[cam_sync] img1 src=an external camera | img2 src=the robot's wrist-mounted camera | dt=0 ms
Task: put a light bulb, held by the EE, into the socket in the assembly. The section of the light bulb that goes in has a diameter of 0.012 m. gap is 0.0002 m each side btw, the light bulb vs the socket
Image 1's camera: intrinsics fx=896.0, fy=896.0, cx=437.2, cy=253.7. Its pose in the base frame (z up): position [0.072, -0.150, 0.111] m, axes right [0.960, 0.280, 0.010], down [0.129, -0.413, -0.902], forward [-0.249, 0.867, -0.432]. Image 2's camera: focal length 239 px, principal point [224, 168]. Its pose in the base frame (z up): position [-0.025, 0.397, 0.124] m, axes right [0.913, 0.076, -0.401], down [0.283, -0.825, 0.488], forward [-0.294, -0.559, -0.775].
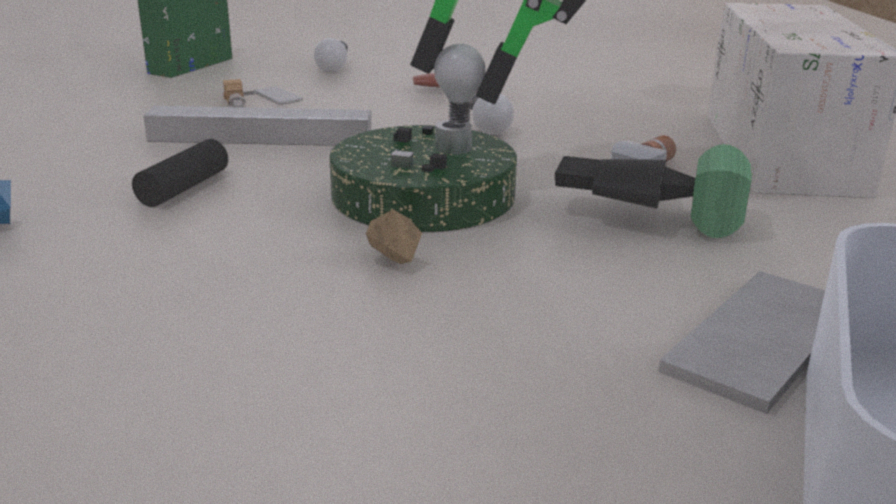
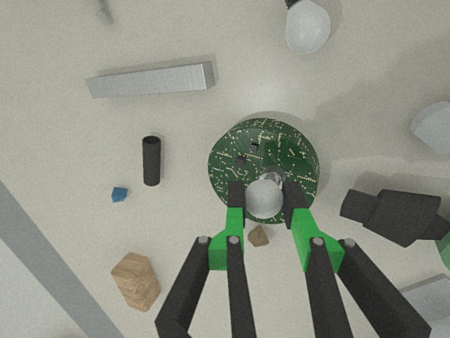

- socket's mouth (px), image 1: [453, 124]
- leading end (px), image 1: [459, 121]
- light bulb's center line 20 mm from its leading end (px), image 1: [459, 84]
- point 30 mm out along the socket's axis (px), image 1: [454, 67]
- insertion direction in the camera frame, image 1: [-0.01, 0.90, 0.43]
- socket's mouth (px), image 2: [270, 183]
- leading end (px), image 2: [273, 178]
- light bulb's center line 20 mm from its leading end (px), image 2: [266, 192]
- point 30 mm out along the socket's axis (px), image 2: [259, 206]
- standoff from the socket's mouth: 0.3 mm
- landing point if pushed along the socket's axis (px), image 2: [273, 178]
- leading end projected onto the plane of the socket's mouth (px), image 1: [459, 122]
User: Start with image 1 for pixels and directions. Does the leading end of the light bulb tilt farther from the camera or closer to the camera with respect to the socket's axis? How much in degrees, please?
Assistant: 1° closer
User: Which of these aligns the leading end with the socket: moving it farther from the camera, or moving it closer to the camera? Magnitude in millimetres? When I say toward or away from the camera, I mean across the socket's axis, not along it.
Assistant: 4.8 mm closer
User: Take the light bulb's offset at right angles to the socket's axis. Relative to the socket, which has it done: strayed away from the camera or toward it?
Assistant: away
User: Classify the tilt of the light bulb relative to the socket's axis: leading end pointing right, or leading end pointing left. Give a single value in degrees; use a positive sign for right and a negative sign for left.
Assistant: 1
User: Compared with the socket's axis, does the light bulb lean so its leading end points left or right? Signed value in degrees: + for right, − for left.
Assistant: 1
